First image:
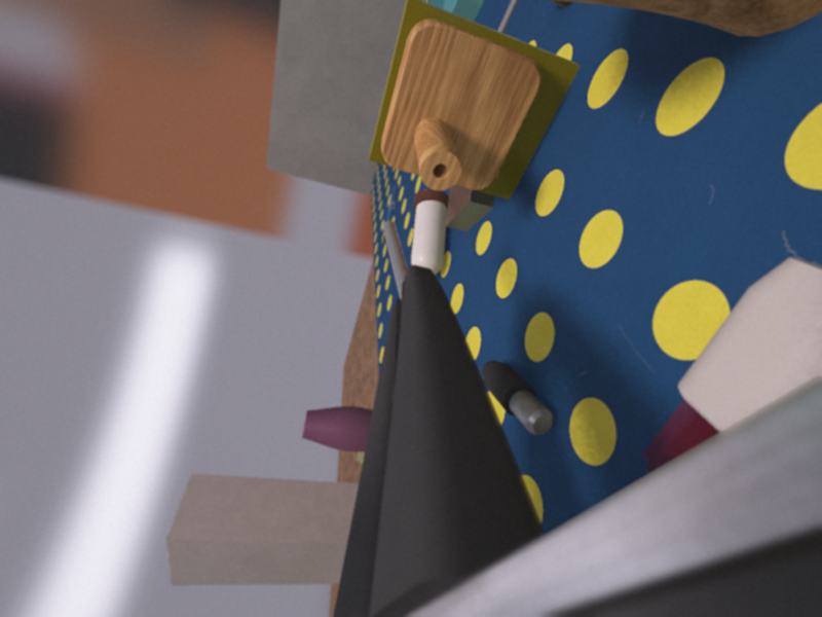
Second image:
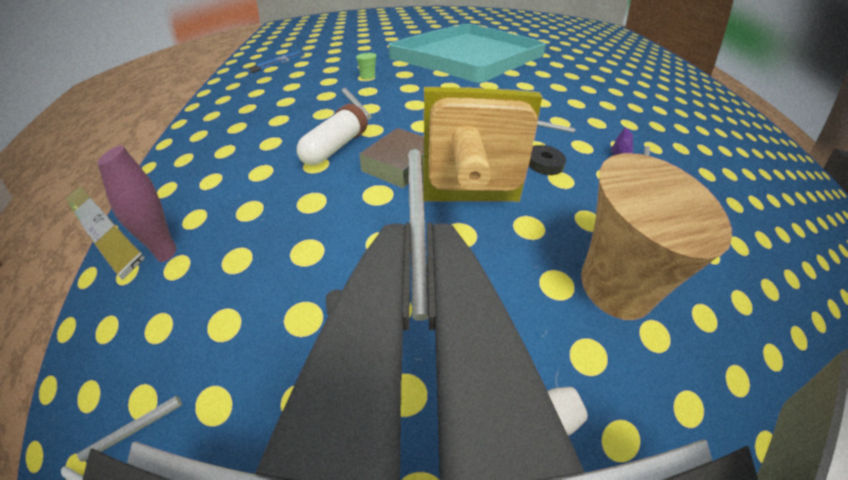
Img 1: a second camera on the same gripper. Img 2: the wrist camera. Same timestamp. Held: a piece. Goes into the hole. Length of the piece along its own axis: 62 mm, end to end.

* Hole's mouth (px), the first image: x=440, y=171
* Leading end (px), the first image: x=388, y=226
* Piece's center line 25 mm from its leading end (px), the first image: x=401, y=273
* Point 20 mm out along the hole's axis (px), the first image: x=448, y=204
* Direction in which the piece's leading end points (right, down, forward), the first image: [-0.20, -0.69, 0.69]
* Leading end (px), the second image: x=414, y=153
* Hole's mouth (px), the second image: x=474, y=176
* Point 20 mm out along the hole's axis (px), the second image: x=482, y=211
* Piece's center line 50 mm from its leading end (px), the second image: x=419, y=275
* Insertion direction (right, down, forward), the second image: [-0.02, -0.73, 0.69]
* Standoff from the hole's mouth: 0 mm
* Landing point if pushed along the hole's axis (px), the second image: x=414, y=153
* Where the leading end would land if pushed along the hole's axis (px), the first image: x=388, y=225

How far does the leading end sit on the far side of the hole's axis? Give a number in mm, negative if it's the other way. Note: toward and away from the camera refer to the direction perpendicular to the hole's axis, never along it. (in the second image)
-13

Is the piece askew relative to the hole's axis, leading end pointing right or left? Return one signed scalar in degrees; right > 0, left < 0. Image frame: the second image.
0

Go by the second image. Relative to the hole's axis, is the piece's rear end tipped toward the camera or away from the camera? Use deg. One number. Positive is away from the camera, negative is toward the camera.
8

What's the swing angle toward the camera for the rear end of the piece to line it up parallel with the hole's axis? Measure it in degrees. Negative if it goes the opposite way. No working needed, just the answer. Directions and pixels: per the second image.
8

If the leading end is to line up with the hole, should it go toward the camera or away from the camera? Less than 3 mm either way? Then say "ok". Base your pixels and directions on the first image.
Toward

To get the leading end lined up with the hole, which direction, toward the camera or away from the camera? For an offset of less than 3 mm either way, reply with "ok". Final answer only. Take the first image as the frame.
Toward
